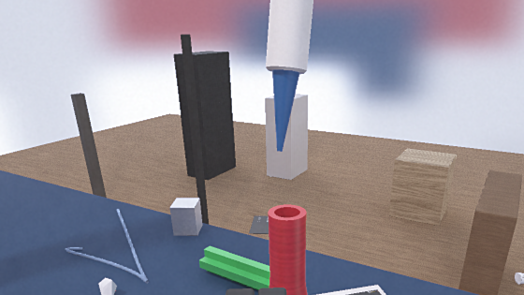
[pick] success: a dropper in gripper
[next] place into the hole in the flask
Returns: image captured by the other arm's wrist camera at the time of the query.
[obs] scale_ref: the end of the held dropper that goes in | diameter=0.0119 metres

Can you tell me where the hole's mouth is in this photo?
(287, 212)
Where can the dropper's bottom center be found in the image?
(279, 151)
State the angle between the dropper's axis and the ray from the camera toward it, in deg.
85.7 degrees
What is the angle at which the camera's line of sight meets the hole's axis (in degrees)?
65.9 degrees
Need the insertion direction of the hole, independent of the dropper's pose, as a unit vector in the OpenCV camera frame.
[0.01, 0.90, 0.44]
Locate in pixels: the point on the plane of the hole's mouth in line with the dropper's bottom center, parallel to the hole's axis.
(280, 212)
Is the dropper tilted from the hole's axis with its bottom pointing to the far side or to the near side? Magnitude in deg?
Near side, 11.5 degrees
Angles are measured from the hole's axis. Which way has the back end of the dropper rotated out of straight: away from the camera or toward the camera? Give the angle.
Away from the camera, 11.5°
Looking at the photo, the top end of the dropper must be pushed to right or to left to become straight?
left
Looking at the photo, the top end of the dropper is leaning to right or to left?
right
